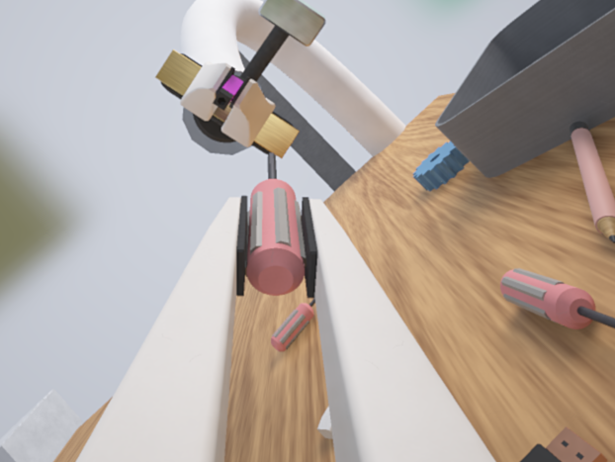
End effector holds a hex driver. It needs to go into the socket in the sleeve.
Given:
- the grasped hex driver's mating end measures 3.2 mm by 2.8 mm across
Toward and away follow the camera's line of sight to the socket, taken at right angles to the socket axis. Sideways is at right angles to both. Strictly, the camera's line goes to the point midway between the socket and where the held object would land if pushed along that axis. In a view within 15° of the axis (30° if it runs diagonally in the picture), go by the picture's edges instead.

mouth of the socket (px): (221, 101)
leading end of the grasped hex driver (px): (271, 156)
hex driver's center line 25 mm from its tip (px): (272, 186)
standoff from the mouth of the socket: 15.6 mm
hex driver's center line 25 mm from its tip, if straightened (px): (259, 187)
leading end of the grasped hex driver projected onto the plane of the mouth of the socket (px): (277, 139)
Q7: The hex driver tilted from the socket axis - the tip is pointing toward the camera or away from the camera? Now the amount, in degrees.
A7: away, 6.1°
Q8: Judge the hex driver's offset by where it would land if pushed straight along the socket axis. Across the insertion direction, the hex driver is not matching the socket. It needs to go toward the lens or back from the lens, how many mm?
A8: Toward the lens, 3.0 mm.
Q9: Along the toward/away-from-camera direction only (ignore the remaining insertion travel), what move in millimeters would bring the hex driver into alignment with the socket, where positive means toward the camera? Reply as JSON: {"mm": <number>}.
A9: {"mm": 3.0}
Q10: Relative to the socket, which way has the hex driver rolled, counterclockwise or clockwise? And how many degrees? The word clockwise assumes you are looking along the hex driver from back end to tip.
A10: Unclear from this view: somewhere between 12.0° clockwise and 20.0° counterclockwise. I'd look again from closer, or from another side.
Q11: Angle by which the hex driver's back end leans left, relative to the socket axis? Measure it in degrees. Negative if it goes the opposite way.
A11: -8.1
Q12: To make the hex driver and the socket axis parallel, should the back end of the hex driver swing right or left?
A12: left
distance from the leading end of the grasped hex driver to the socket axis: 27.9 mm
